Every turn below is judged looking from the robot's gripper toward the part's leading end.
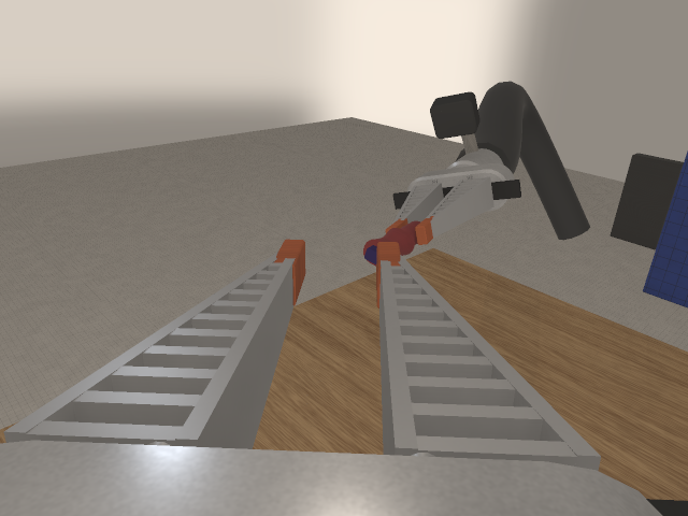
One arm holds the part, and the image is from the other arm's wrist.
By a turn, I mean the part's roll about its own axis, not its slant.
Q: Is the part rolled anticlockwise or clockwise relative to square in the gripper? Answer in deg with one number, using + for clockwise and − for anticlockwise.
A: -29.7
